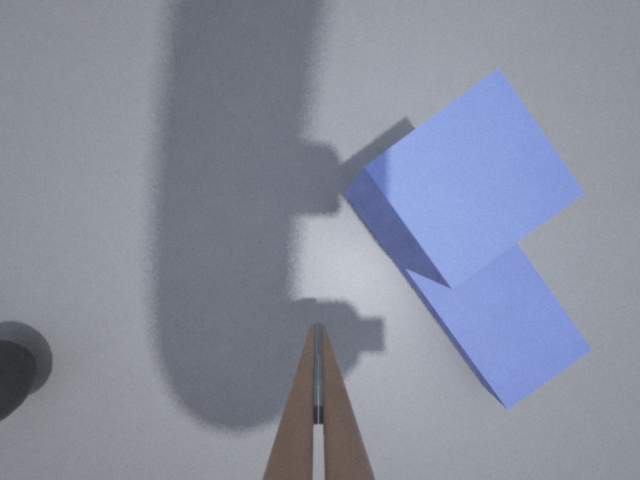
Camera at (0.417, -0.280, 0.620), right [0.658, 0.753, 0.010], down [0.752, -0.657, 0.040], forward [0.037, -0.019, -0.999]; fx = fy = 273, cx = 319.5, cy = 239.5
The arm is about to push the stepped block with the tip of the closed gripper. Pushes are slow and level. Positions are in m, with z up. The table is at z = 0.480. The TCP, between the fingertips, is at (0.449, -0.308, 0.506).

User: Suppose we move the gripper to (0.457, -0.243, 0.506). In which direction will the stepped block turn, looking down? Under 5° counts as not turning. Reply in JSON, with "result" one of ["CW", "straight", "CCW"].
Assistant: {"result": "straight"}
